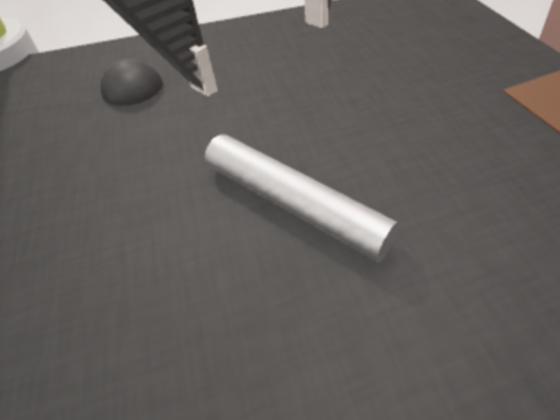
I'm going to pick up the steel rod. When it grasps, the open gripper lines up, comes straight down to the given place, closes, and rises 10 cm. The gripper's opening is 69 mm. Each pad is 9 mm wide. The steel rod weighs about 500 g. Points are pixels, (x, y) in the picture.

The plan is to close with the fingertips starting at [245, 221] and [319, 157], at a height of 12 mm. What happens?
It's held firmly, and lifts cleanly.
